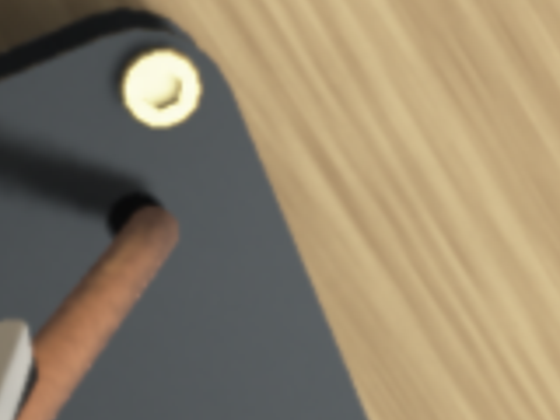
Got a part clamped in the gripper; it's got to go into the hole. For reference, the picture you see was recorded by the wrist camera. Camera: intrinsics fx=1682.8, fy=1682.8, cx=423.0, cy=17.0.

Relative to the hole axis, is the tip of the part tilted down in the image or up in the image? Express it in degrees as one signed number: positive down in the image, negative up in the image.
-3
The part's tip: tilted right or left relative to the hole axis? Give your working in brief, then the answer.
Tip at [154, 230]
30 mm back along its center line: [51, 365]
If it were straight, that would be at [201, 340]
The difference has a component of 148.7 px left
At about 15.62 px/mm, that's 148.7 / 15.62 = 9.5 mm
Its tail end leans asin(9.5 / 30) = 18° that way, so its tip points right
Final answer: Right
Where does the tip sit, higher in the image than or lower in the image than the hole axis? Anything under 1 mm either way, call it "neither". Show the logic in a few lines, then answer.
Tip at [154, 230], hole at [135, 219]
Gap along the axis ≈ 4.7 mm
Pushed straight in, it lands at [148, 217]
Its miss has a component of 1.2 px up in the image
Scale that way ≈ 11.53 px/mm
Offset = 1.2 / 11.53 = 0.1 mm
Final answer: neither
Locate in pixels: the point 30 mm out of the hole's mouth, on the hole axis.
[176, 322]
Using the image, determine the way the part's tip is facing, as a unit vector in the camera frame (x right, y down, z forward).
[0.06, -0.17, 0.98]
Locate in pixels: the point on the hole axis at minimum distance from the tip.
[140, 232]
